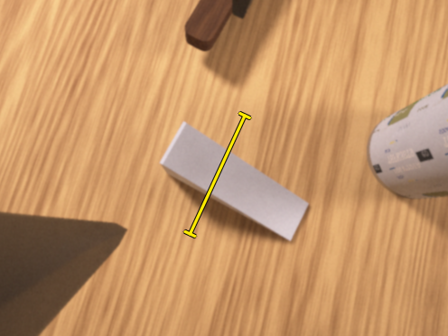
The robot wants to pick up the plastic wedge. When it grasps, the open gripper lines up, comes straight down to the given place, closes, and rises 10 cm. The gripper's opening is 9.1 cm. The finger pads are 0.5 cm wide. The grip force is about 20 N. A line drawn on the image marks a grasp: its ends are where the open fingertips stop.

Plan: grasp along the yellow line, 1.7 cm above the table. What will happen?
It's held firmly, and lifts cleanly.
